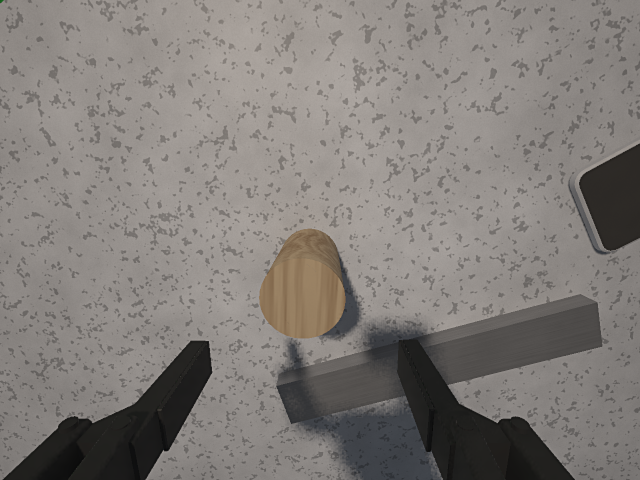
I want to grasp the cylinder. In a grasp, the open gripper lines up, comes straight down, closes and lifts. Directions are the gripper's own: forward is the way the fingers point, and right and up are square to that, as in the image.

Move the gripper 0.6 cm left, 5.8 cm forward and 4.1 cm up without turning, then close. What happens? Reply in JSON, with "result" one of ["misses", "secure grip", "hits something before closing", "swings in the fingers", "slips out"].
{"result": "slips out"}

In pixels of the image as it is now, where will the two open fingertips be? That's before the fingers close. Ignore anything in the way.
[230, 239] and [367, 237]
